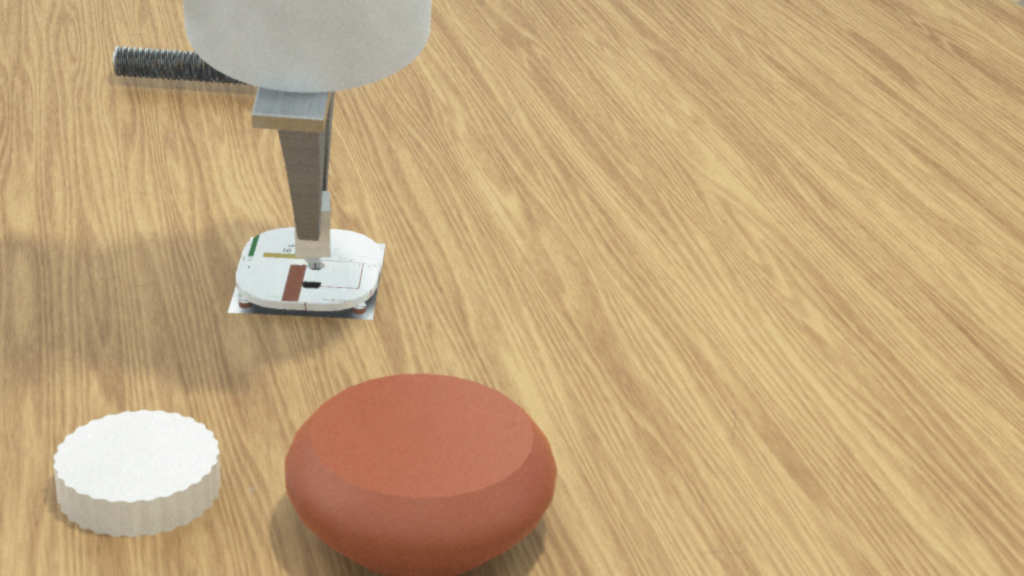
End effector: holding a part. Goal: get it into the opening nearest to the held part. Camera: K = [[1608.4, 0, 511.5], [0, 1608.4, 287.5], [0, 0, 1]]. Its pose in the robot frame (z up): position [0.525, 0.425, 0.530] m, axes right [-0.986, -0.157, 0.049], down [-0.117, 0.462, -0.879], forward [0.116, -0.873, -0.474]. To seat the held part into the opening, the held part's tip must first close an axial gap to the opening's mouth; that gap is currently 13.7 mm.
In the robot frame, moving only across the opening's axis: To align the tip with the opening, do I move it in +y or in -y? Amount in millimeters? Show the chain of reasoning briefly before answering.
Move right ≈ -0.8 mm, along [-0.96, -0.27, 0.01]
Move away from the camera ≈ 3.3 mm, along [0.27, -0.96, 0.08]
y: -0.8 × -0.27 + 3.3 × -0.96 = -3.0 mm
So: -y, 3.0 mm
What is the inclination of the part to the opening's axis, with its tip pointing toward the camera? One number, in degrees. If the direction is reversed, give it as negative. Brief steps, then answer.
If it were straight, the part would be seen about 58° from end-on
It's seen about 49° from end-on
Its back end leans 58 - 49 = 9° toward the camera, so its tip points away from the camera
So: -9
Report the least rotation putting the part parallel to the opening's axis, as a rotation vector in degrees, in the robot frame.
[9, 3, 0]
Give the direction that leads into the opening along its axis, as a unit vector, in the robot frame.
[0.01, -0.08, -1.00]
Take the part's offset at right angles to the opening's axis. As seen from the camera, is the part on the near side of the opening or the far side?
near
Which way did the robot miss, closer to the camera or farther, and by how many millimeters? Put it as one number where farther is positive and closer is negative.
-3.3 mm
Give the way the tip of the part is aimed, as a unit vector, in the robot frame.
[0.06, -0.23, -0.97]
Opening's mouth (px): (311, 285)
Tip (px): (313, 259)
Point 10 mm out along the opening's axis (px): (310, 263)
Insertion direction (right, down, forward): [-0.05, 0.84, 0.54]
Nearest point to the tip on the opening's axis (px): (310, 255)
